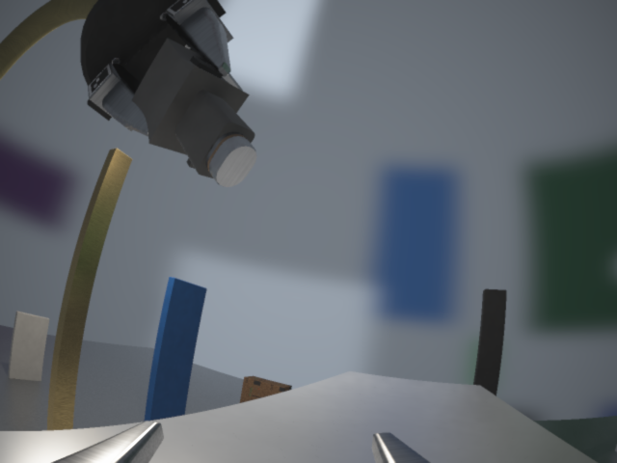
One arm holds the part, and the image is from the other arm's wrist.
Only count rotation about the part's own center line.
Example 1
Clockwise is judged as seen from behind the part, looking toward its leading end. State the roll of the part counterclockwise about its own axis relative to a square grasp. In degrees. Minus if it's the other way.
-19
